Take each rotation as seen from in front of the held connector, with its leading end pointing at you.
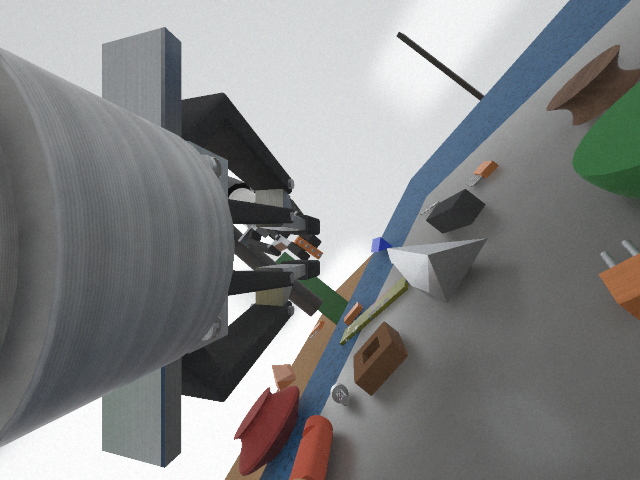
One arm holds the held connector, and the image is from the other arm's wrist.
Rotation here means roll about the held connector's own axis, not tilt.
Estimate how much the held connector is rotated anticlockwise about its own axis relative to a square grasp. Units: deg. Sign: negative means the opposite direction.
+4
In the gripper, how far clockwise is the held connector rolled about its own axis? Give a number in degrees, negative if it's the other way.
-4
